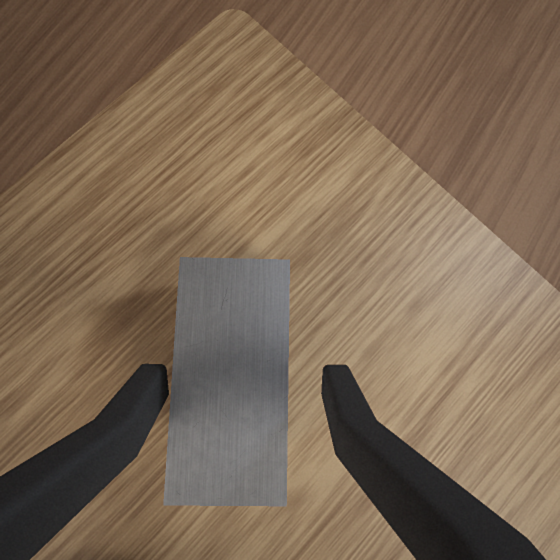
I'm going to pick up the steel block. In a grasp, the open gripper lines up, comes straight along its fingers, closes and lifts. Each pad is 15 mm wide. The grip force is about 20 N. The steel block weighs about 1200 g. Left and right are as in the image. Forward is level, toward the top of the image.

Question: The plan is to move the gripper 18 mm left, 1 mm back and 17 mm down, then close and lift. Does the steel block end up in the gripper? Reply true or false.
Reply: false

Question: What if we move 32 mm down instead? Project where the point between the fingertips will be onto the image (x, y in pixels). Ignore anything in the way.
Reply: [251, 370]

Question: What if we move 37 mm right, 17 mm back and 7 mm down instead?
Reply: [341, 422]

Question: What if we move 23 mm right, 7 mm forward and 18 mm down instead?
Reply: [301, 357]

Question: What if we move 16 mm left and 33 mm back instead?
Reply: [197, 479]

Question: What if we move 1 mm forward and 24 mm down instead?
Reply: [249, 370]

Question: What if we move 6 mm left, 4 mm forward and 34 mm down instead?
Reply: [238, 360]

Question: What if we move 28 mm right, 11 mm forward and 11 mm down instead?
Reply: [317, 348]
